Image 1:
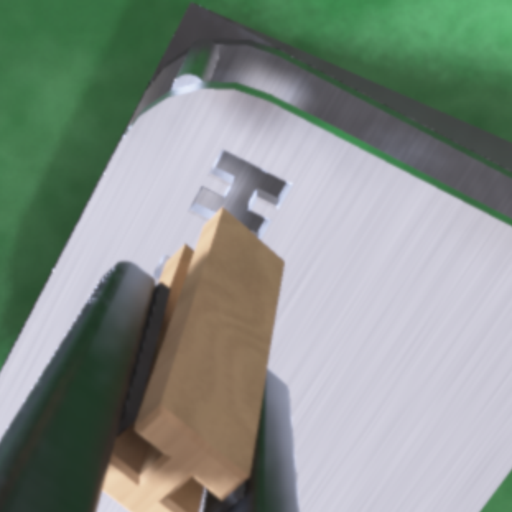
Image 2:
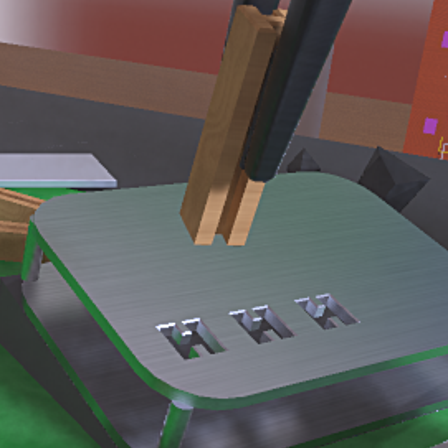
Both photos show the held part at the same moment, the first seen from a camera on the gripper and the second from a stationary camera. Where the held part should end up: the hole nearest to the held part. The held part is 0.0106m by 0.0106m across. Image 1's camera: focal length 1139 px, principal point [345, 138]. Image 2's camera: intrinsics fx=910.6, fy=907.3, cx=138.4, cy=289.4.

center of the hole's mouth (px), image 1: [239, 198]
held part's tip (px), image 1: [226, 259]
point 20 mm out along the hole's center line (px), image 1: [225, 260]
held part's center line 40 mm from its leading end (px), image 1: [173, 448]
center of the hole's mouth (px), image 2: [192, 338]
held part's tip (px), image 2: [210, 231]
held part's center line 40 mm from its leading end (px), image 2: [268, 44]
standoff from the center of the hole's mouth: 30.2 mm
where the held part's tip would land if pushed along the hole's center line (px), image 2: [175, 346]
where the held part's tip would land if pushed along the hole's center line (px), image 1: [247, 164]

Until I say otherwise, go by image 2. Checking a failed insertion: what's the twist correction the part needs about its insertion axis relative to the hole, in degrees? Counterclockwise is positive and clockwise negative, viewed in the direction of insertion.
15°

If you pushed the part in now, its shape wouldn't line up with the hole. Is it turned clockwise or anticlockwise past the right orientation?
It's turned clockwise past it.

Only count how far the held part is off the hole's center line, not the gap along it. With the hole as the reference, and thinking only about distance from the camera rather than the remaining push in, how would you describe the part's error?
Closer to the camera than the target

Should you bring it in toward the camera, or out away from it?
Out away from it

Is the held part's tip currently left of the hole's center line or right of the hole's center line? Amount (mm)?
left, 3.0 mm

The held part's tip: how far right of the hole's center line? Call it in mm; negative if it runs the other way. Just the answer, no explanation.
-3.0

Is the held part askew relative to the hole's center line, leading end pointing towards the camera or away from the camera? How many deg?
away, 2°

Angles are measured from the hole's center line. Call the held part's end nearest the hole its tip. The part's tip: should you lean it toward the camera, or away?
toward
